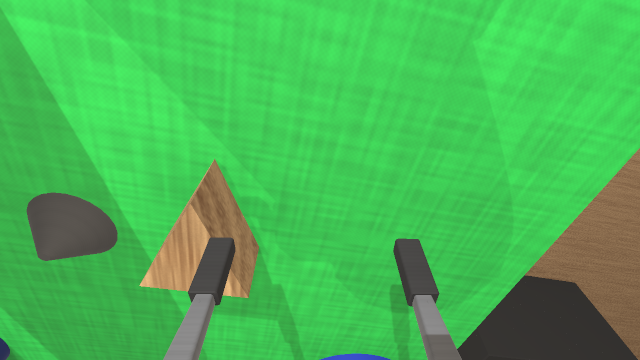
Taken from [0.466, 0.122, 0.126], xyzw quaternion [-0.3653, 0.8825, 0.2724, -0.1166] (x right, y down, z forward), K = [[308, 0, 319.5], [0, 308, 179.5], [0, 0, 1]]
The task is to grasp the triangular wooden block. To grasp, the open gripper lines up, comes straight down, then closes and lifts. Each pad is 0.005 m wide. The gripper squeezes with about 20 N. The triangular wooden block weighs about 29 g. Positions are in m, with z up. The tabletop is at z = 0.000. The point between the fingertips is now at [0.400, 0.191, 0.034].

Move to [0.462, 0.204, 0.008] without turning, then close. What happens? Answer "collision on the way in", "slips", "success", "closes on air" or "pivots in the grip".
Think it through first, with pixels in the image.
Open fingertips: [110, 141] and [267, 142]
Their height above the table: 0.008 m
Way in: clear.
Between the pads: nothing. They close 0.010 m to the side of it.
Answer: closes on air
